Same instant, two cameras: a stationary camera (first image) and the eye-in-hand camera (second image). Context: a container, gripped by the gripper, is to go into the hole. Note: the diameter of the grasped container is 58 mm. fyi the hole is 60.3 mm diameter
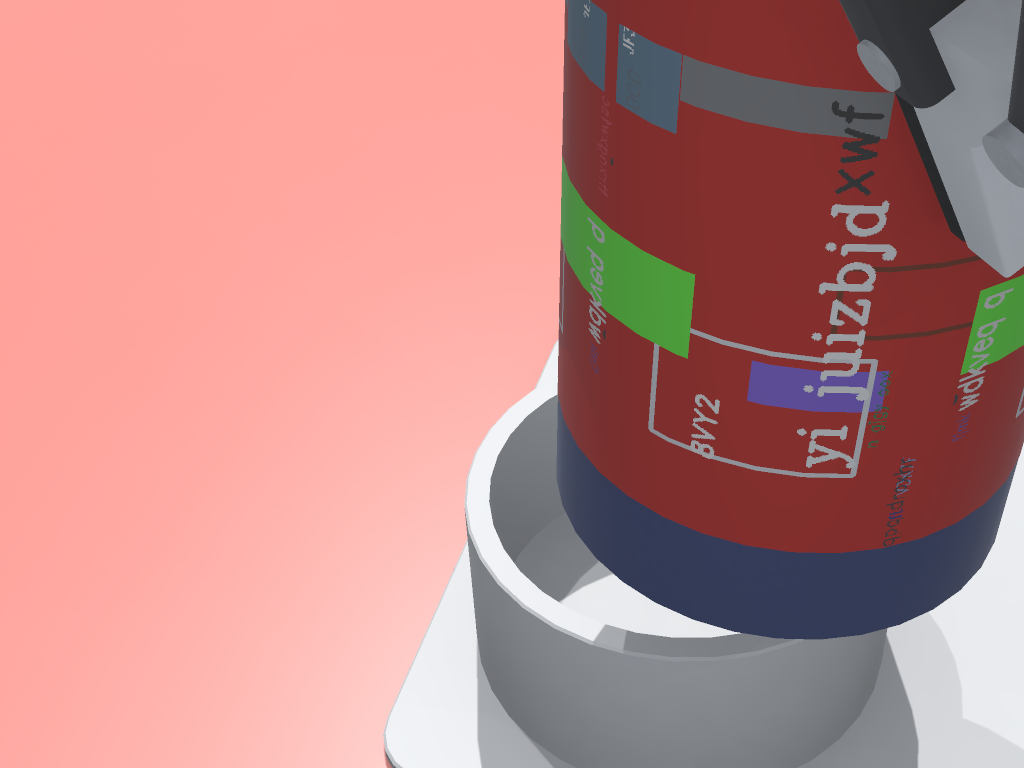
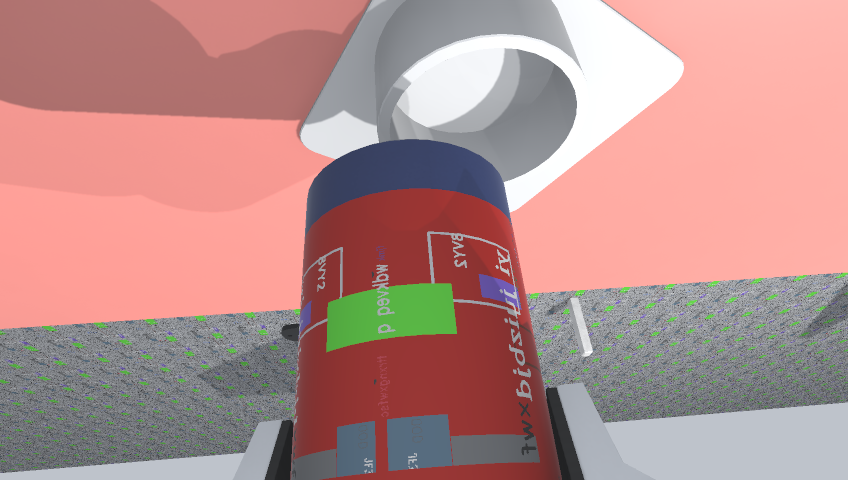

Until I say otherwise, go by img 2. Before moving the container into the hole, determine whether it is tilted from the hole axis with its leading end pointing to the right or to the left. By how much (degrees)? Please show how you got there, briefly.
Leading end at (406, 200)
50 mm back along its center line: (418, 367)
If it were straight, that would be at (419, 364)
The difference has a component of 2.5 px to the left
At about 4.06 px/mm, that's 2.5 / 4.06 = 0.6 mm
Its rear end leans asin(0.6 / 50) = 1° that way, so its leading end points to the right
So: right, 1 deg
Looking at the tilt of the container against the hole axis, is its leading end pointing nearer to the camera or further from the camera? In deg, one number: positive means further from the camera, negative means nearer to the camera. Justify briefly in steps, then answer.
Leading end at (406, 200)
50 mm back along its center line: (418, 367)
If it were straight, that would be at (419, 364)
The difference has a component of 2.8 px further from the camera
At about 1.34 px/mm, that's 2.8 / 1.34 = 2.1 mm
Its rear end leans asin(2.1 / 50) = 2° that way, so its leading end points nearer to the camera
So: -2
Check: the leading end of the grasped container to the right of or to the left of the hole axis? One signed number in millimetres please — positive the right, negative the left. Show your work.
Leading end at (406, 200), hole at (482, 129)
Gap along the axis ≈ 24.9 mm
Pushed straight in, it lands at (402, 139)
Its miss has a component of 80.8 px to the left
Scale that way ≈ 3.08 px/mm
Offset = 80.8 / 3.08 = 26.2 mm
So: -26.2
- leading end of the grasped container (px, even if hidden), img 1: (773, 481)
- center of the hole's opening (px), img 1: (681, 488)
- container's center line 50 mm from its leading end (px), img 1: (820, 157)
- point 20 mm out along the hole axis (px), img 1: (685, 391)
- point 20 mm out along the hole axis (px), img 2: (492, 176)
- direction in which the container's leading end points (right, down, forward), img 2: [-0.07, -0.87, 0.50]
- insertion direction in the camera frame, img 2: [-0.08, -0.84, 0.53]
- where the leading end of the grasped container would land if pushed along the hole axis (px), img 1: (762, 605)
